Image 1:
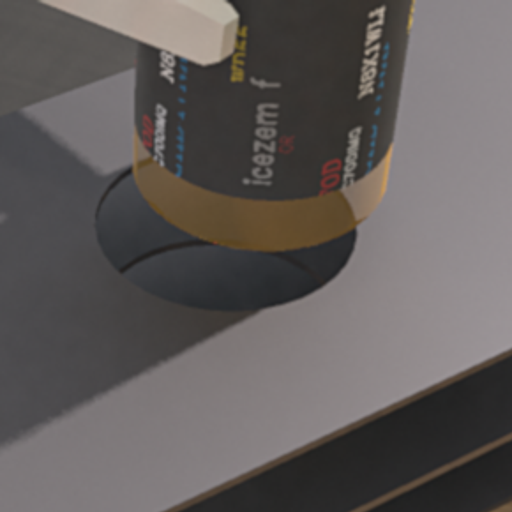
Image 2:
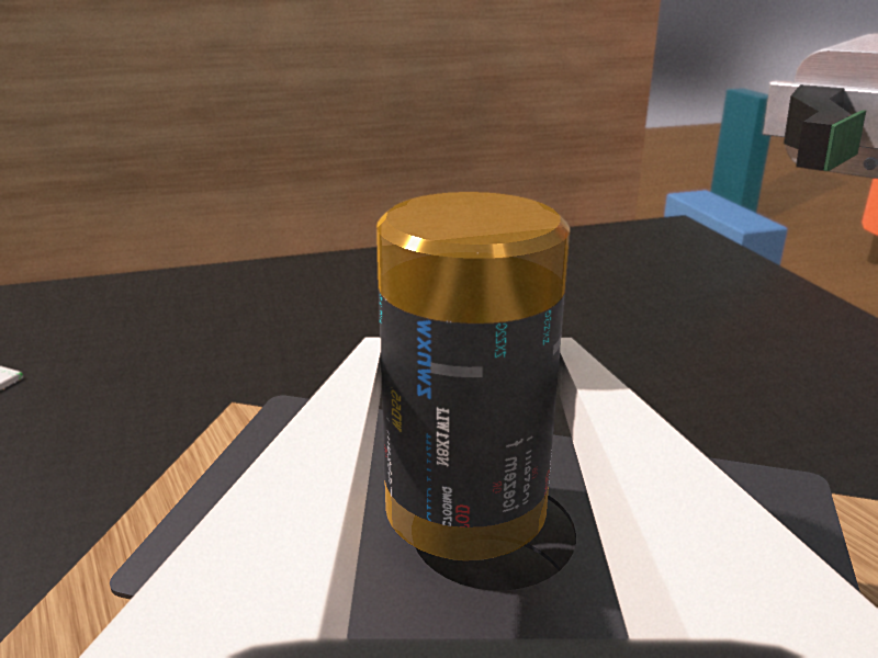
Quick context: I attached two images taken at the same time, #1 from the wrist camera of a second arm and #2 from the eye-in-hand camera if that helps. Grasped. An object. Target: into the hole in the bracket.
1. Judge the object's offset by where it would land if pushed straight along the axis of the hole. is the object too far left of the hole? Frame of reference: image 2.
yes
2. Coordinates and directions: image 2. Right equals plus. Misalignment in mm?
-7.0 mm
